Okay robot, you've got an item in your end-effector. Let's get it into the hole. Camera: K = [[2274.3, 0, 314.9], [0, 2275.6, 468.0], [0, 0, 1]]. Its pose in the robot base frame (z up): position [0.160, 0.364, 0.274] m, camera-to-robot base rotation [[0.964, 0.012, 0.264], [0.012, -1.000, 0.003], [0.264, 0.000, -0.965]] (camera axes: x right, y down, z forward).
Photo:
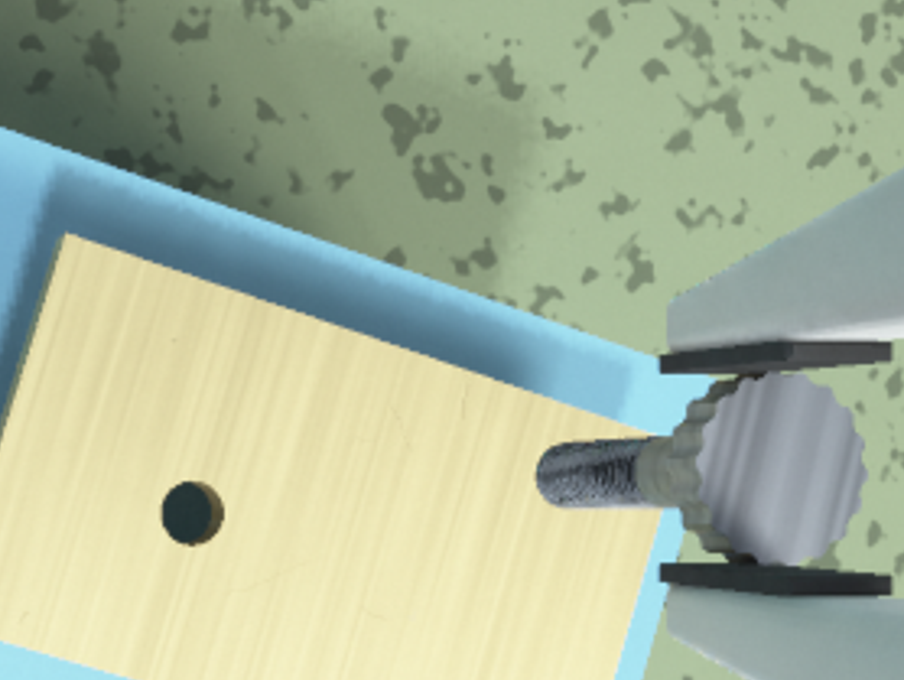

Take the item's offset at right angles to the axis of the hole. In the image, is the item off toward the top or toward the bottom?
Top
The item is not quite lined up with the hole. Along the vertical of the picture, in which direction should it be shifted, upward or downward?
Downward
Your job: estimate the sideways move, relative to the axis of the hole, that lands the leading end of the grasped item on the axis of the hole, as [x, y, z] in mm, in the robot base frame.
[-9.5, -3.4, 0.0]
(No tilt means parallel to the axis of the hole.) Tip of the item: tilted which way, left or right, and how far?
4° to the left
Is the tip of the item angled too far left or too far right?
Too far left
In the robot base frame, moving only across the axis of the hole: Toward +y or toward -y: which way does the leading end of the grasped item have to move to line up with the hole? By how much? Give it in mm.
-y, 3 mm
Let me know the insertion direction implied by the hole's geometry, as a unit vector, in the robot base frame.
[0.00, 0.00, -1.00]
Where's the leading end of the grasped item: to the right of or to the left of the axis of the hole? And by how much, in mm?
right, 10 mm
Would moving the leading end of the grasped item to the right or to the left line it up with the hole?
left
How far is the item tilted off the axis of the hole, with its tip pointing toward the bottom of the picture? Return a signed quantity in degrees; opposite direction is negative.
+1
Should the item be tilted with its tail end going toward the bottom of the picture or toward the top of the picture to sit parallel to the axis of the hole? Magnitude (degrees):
down, 1 deg
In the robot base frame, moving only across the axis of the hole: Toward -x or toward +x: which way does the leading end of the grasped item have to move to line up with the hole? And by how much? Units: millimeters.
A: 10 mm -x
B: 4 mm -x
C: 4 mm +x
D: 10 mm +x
A
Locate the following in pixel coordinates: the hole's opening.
(192, 513)
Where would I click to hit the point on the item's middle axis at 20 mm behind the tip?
(739, 470)
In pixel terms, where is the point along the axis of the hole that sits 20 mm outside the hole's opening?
(249, 518)
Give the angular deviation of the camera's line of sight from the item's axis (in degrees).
26 deg
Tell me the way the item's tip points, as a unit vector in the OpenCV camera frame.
[-0.34, 0.02, 0.94]
